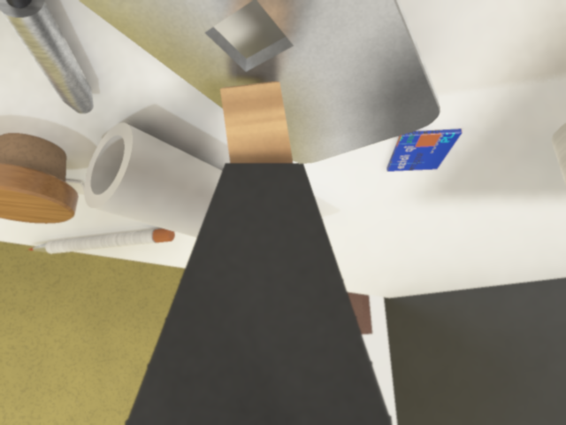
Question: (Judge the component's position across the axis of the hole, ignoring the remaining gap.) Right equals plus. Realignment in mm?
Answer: -0.6 mm
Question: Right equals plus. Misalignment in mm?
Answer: 0.6 mm
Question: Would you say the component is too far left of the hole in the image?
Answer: No
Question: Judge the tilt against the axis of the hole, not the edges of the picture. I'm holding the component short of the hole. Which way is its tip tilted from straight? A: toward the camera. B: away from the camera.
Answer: A
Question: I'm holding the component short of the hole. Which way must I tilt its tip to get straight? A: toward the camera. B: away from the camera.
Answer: B
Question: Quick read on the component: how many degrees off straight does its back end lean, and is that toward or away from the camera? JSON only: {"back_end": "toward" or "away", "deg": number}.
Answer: {"back_end": "away", "deg": 10}
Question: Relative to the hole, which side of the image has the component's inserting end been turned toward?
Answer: Left
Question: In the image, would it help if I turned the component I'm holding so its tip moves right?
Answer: Yes
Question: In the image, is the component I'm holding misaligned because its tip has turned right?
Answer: No
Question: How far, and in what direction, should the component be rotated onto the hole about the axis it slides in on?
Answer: 36 degrees counterclockwise
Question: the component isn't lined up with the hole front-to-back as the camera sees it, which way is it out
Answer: back, away from the camera
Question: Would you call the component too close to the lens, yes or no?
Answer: No
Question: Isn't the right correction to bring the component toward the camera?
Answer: Yes
